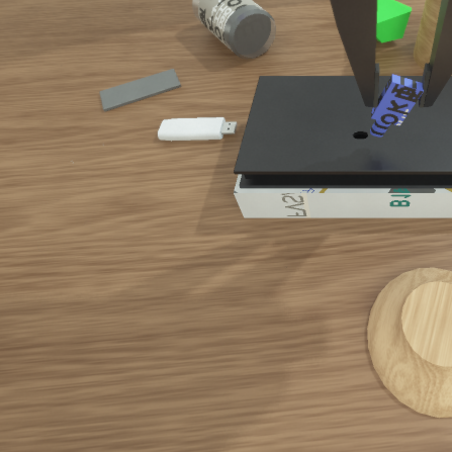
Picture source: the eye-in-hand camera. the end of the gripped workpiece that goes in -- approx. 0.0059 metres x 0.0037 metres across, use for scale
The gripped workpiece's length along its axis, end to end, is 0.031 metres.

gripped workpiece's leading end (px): (376, 132)
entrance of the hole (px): (360, 134)
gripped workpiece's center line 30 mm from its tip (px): (406, 84)
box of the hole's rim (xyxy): [353, 131, 367, 138]
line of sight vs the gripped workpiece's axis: 41°
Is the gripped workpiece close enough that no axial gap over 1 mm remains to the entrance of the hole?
no
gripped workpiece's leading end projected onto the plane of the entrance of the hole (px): (375, 146)
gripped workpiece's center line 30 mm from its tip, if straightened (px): (378, 74)
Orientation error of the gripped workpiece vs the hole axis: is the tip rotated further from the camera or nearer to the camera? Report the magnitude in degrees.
further, 6°
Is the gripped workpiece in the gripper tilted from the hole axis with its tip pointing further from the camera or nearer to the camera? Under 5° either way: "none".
further
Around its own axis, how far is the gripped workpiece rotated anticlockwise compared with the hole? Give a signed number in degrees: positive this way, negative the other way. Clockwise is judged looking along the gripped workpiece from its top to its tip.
-3
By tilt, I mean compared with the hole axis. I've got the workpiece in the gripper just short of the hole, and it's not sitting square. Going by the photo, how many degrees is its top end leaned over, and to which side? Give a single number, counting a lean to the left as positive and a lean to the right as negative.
-19°
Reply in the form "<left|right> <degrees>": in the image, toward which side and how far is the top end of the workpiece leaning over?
right 19
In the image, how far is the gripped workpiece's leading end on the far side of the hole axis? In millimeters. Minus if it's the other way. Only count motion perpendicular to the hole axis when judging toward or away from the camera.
-6.6
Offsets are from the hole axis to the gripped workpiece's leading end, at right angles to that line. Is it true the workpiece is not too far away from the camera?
Yes
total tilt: 20°
